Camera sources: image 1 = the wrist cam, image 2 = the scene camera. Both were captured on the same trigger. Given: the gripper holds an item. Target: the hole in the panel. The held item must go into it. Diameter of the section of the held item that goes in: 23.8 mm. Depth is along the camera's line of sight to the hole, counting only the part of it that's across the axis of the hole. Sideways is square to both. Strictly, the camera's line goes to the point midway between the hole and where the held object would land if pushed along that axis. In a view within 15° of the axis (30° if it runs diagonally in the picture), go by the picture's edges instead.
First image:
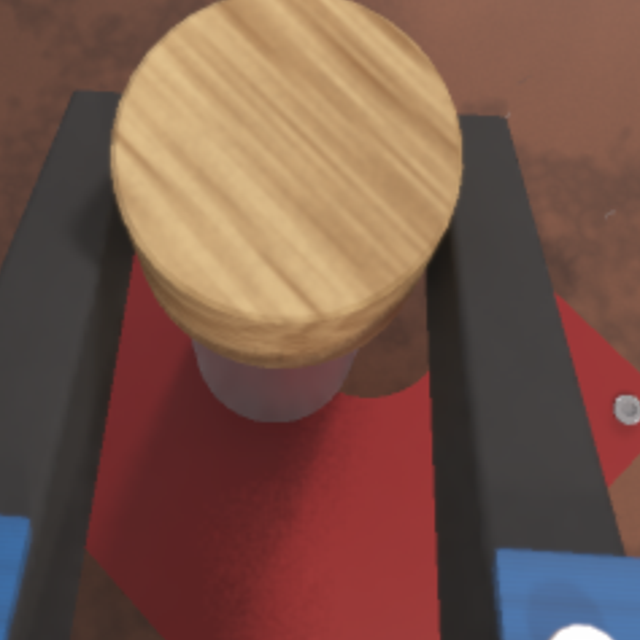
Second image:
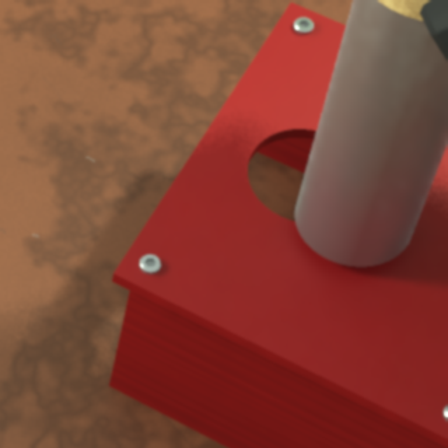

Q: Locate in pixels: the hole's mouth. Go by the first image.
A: (367, 316)
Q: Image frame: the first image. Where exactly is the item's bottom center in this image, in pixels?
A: (274, 342)
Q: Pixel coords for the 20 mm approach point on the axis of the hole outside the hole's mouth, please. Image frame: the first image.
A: (372, 292)
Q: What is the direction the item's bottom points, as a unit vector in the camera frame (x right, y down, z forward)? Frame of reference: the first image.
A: [-0.01, 0.35, 0.94]
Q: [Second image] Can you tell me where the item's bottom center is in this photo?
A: (353, 219)
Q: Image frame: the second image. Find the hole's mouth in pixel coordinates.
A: (306, 175)
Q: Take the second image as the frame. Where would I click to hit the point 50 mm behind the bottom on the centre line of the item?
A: (408, 53)
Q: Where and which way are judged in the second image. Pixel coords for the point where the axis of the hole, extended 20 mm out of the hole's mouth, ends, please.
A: (327, 116)
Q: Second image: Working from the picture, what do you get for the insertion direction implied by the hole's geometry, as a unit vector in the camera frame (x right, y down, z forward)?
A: [0.03, 0.50, 0.86]
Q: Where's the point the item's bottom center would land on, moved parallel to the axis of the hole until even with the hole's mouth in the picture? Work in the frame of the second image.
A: (351, 224)
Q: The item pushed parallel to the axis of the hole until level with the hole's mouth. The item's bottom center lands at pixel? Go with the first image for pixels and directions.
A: (275, 344)
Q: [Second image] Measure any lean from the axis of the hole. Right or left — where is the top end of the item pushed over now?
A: It is pushed over to the left.
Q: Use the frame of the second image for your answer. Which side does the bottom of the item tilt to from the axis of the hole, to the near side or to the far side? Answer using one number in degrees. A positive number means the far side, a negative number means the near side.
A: -1
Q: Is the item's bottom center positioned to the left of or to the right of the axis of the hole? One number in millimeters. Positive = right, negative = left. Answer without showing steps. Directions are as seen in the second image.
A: 12.1
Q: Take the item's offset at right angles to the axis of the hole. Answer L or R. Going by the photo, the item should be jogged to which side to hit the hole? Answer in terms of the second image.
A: L
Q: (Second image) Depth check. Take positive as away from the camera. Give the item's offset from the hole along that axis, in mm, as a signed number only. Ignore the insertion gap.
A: -8.5
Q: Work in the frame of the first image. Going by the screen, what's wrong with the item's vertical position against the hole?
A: It's low
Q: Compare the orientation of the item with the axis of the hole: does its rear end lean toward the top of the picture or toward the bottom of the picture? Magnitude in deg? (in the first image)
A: Up, 1 deg
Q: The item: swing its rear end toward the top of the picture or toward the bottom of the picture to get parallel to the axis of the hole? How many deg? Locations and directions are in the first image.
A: Down, 1 deg
